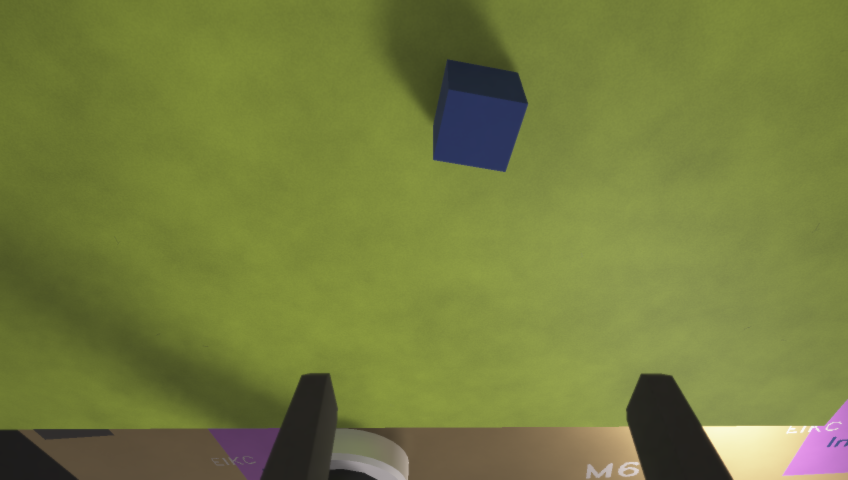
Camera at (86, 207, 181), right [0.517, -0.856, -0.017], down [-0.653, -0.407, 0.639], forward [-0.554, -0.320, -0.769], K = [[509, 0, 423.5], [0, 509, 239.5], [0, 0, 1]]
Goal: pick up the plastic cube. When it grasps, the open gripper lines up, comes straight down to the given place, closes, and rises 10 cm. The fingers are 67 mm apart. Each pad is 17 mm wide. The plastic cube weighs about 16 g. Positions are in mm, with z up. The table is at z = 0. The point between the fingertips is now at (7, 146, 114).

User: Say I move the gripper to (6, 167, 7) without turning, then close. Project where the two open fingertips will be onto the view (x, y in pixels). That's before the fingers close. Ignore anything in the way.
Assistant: (325, 126) and (504, 124)

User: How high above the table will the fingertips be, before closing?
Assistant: 7 mm

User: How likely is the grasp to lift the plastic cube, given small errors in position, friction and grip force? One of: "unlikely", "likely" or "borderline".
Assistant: unlikely
